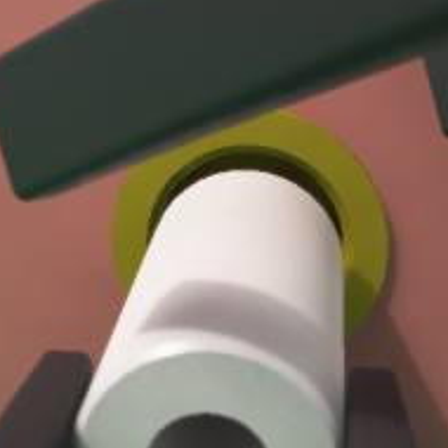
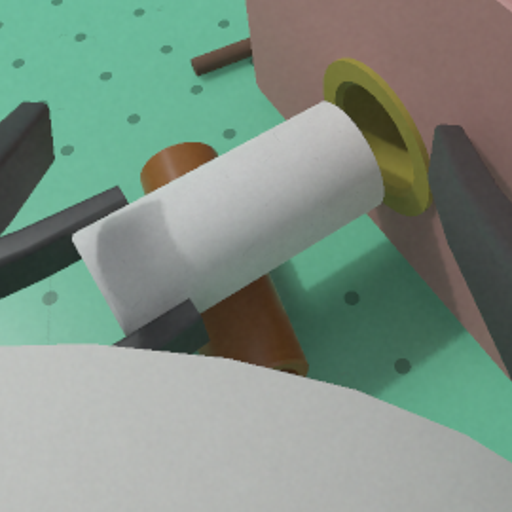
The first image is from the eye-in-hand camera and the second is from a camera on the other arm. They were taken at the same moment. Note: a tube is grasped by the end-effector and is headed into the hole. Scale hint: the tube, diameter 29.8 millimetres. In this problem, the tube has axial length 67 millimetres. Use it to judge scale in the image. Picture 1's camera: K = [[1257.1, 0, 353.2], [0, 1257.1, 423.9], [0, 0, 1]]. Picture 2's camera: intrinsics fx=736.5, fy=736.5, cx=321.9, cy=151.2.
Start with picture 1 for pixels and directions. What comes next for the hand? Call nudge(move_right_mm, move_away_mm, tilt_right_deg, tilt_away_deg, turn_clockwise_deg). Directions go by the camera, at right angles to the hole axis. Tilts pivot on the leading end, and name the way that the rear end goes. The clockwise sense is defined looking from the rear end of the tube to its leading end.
nudge(0.0, -0.2, 0, 0, 0)
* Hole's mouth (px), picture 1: (250, 247)
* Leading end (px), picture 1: (247, 264)
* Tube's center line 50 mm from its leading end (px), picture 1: (221, 401)
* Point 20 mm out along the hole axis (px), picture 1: (242, 290)
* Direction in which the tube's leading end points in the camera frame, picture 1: [-0.01, -0.45, 0.90]
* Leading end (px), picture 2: (348, 154)
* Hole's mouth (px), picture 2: (372, 140)
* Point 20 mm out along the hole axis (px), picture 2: (307, 177)
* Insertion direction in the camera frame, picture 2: [0.82, -0.46, 0.33]
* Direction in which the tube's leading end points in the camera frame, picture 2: [0.82, -0.46, 0.33]
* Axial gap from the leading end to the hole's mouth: 7.7 mm
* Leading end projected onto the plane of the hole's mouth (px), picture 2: (372, 140)
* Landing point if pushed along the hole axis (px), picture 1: (250, 248)
